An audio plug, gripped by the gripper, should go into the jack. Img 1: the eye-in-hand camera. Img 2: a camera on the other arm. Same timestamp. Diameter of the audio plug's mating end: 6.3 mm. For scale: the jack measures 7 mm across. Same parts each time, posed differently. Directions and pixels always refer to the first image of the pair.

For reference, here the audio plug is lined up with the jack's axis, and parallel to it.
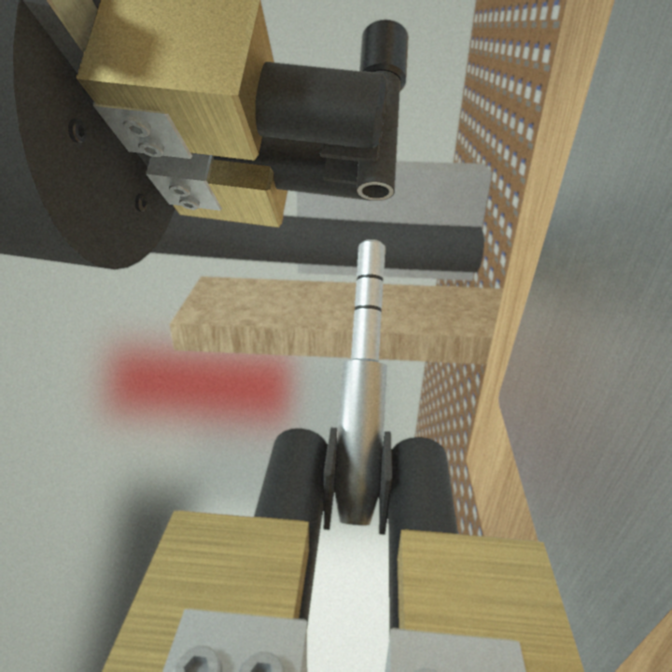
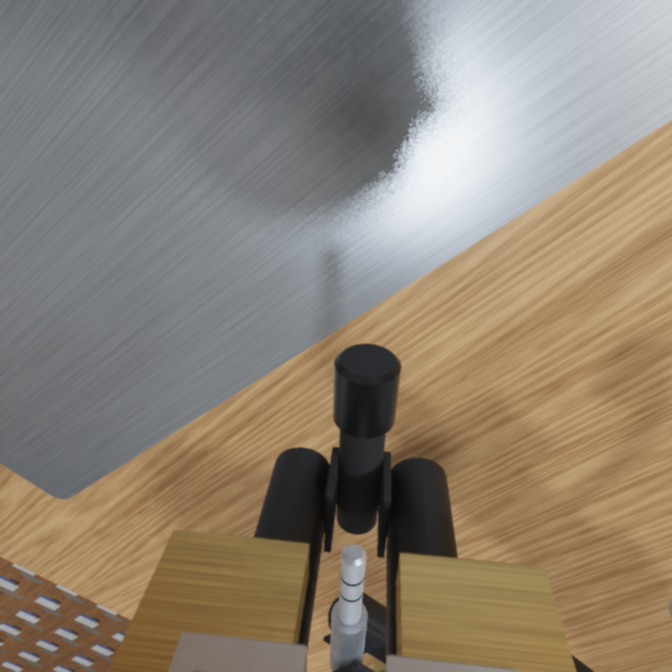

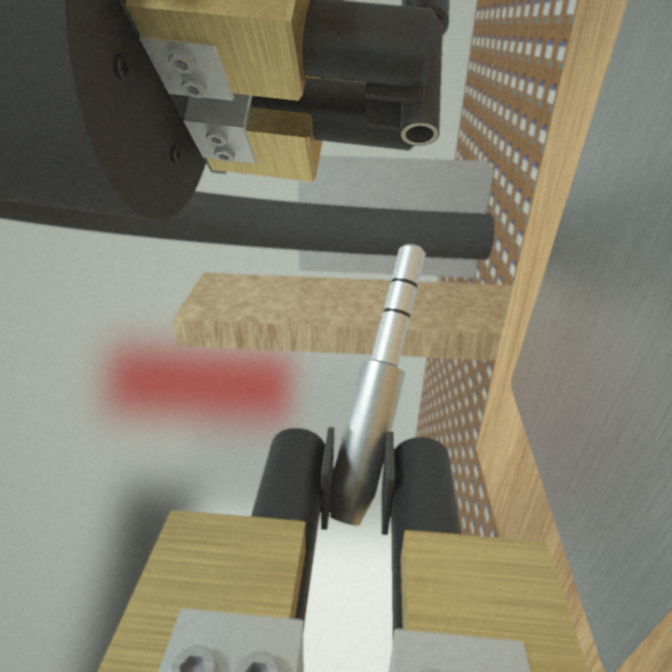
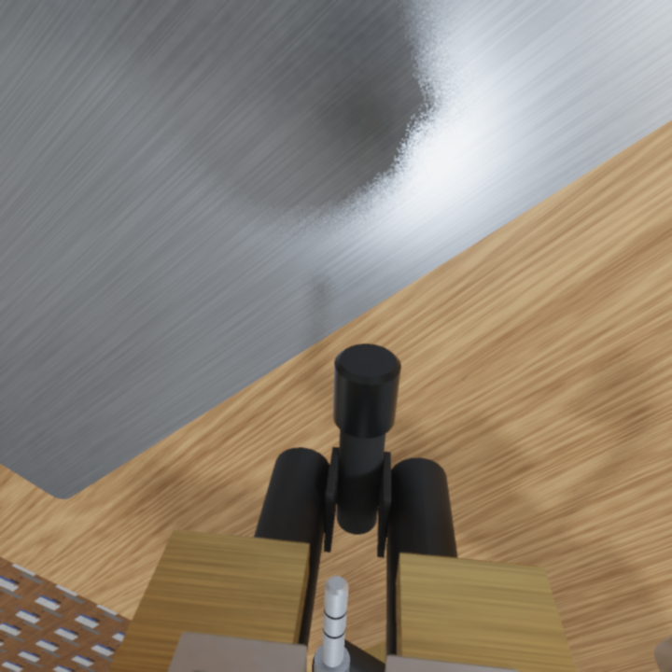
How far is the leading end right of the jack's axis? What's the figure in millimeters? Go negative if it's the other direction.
-0.4
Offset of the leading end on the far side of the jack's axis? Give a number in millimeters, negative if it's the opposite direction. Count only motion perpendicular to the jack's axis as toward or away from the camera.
+3.9
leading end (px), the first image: (413, 248)
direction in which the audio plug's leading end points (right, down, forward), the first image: [0.26, -0.95, 0.20]

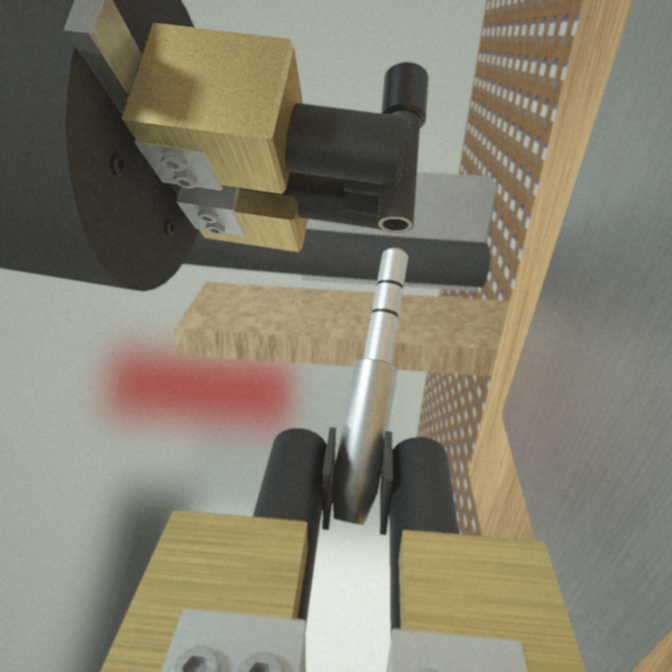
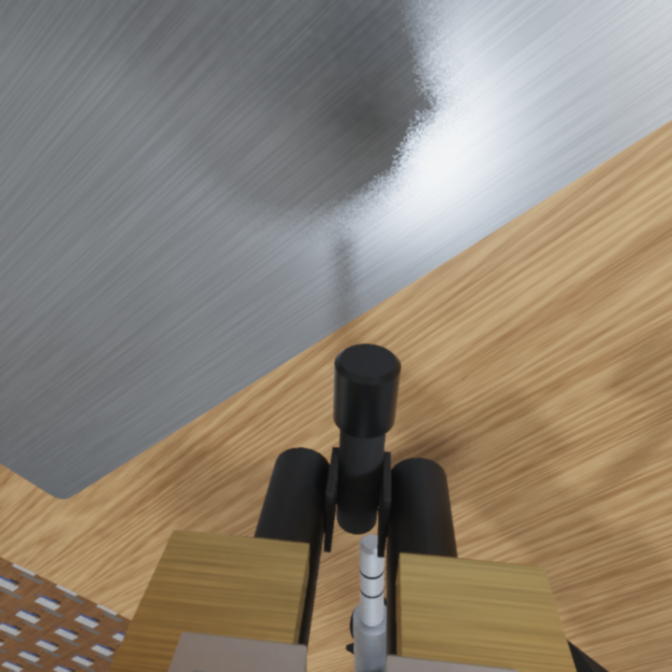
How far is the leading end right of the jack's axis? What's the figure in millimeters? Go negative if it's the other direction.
+0.7
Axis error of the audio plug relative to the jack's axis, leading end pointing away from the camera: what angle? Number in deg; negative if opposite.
+4.0
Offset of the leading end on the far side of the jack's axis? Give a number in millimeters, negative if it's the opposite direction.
-4.2
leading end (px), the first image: (395, 252)
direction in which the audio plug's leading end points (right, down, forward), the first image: [0.19, -0.94, 0.29]

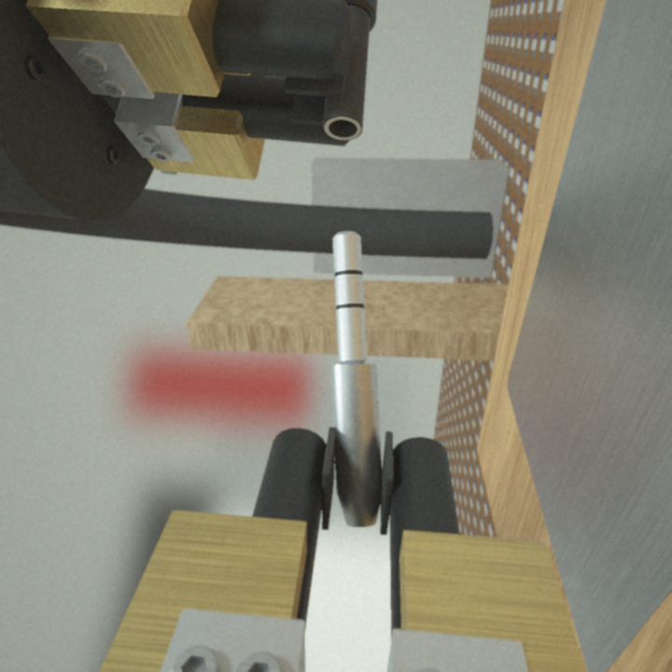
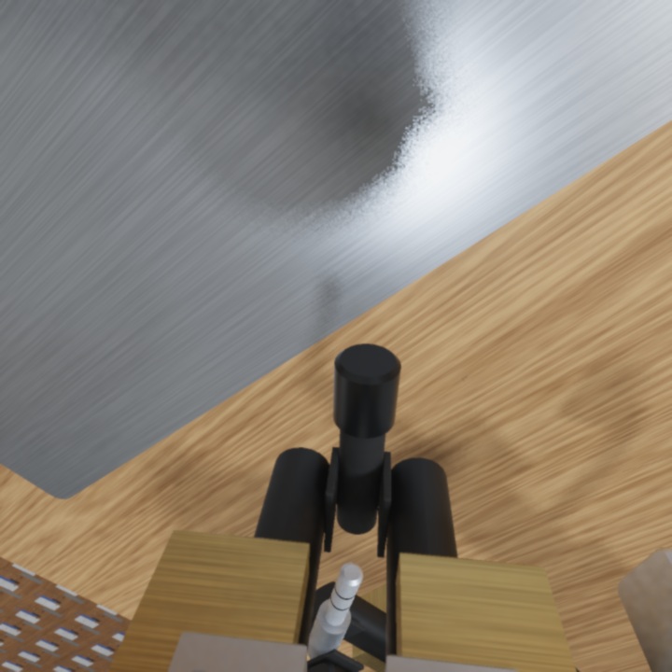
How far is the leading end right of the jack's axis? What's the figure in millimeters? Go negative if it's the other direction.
+2.8
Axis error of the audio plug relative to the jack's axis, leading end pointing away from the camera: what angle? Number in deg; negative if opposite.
-8.0
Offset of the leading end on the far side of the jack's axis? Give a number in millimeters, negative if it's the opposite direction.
-0.2
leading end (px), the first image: (346, 234)
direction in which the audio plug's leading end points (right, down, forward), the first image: [-0.05, -1.00, 0.08]

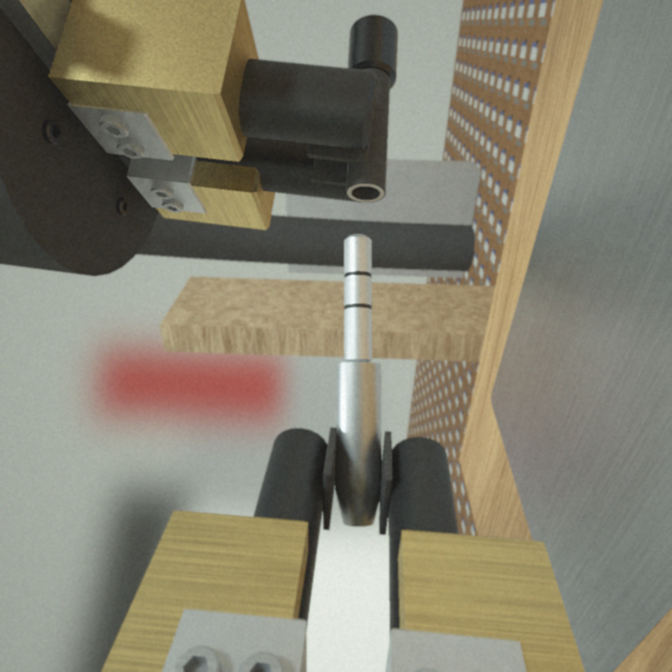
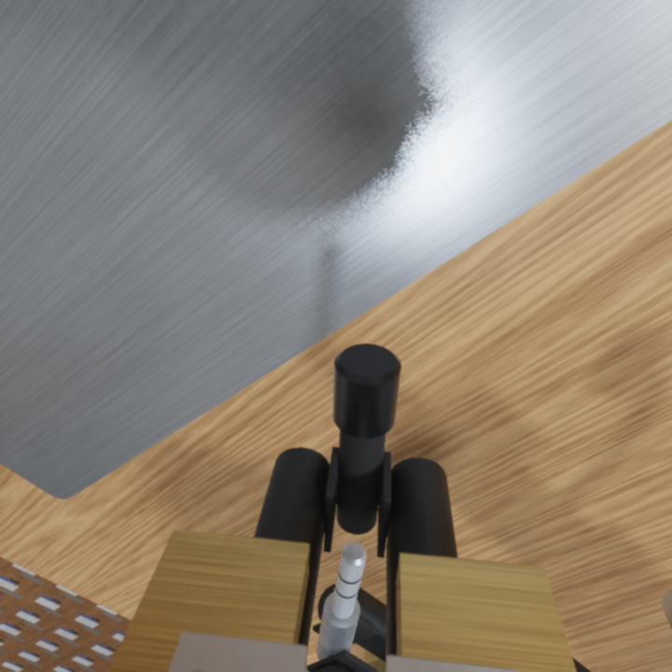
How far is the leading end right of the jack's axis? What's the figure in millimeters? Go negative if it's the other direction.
-1.3
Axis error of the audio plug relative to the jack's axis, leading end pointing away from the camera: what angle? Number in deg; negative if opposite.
-4.6
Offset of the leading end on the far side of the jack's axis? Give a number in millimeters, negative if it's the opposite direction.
-0.2
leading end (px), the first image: (357, 237)
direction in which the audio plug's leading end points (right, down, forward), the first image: [0.00, -0.99, 0.14]
